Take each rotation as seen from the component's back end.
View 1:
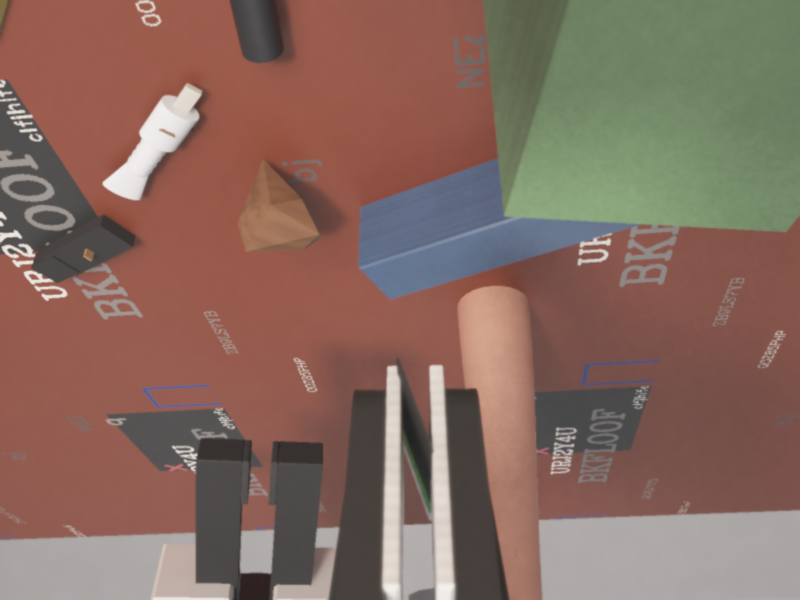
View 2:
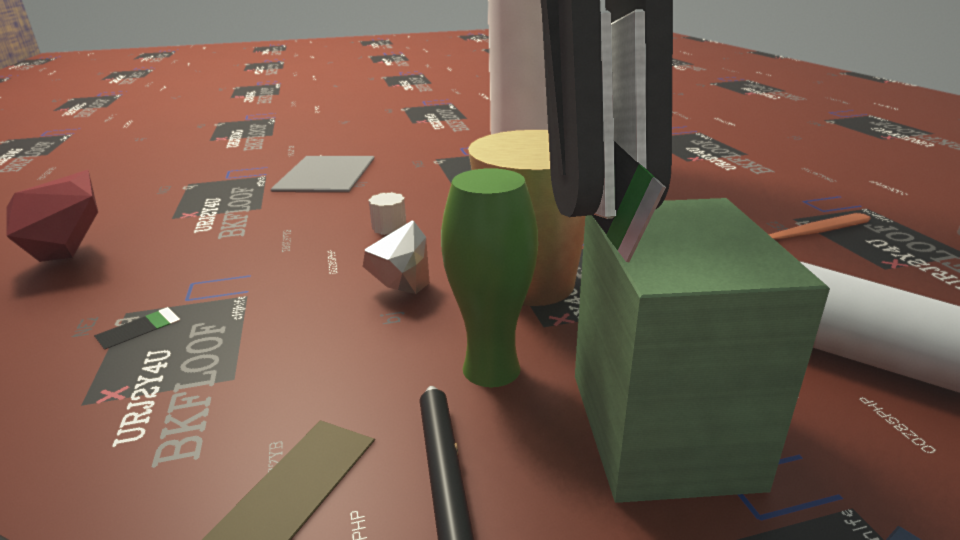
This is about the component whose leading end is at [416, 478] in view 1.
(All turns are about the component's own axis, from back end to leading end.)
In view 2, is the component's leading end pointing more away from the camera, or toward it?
toward
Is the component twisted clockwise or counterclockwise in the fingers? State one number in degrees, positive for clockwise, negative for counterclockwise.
-18
